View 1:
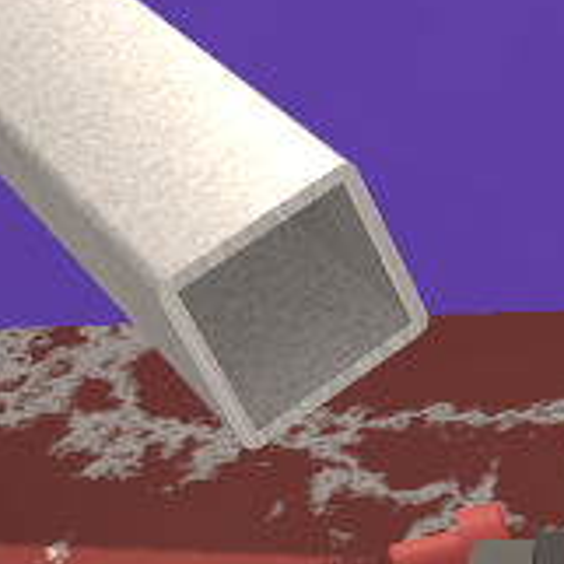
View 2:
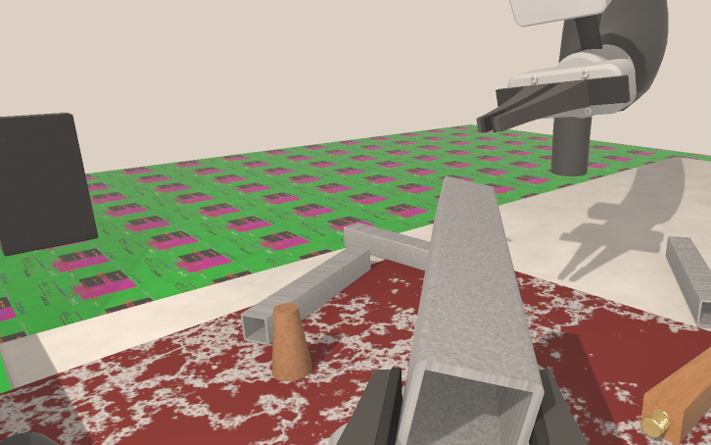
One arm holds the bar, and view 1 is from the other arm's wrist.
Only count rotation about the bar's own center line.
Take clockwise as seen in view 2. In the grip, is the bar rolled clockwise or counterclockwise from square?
clockwise
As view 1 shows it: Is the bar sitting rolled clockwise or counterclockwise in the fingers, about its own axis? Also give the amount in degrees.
counterclockwise, 13.4 degrees
